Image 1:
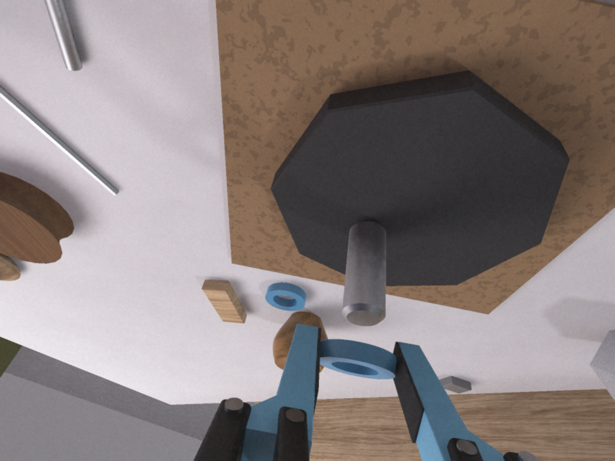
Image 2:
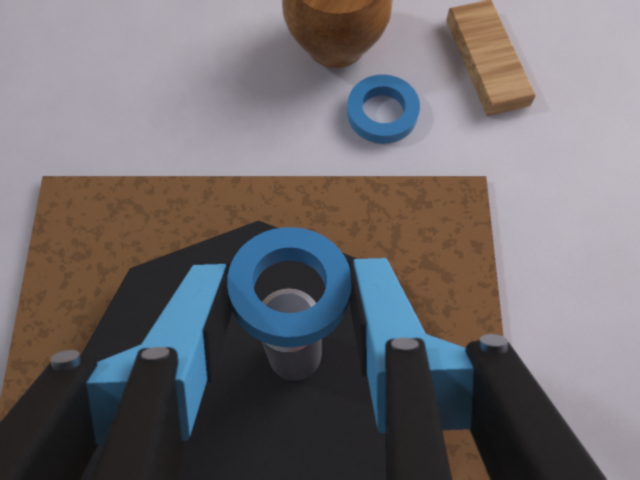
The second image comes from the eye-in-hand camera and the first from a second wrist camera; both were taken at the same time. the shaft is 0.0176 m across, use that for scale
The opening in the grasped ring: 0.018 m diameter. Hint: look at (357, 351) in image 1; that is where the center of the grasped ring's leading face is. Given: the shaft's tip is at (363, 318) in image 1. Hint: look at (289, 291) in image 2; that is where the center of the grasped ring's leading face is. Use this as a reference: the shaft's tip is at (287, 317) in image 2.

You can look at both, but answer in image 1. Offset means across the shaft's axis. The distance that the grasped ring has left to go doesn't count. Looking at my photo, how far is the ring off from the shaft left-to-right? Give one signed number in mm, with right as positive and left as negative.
-1.7 mm
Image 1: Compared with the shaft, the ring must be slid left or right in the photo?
Right
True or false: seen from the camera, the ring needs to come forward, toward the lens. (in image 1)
True
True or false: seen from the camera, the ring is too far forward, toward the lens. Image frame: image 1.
False
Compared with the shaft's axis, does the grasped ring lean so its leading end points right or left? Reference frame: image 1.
Right
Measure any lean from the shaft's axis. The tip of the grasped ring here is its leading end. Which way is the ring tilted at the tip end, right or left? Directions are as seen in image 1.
Right
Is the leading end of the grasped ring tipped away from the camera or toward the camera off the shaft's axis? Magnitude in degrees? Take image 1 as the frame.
Toward, 9°
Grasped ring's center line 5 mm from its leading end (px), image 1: (355, 364)
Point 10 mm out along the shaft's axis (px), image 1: (362, 342)
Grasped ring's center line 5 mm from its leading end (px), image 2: (289, 282)
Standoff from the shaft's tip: 1.25 cm
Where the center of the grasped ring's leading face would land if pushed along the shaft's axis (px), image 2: (292, 305)
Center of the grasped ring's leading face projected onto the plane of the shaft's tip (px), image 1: (358, 321)
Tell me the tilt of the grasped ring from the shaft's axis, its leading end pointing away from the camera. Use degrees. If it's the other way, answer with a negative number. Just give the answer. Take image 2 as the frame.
-9
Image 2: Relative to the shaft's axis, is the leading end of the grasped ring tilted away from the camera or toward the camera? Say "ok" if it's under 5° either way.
Toward
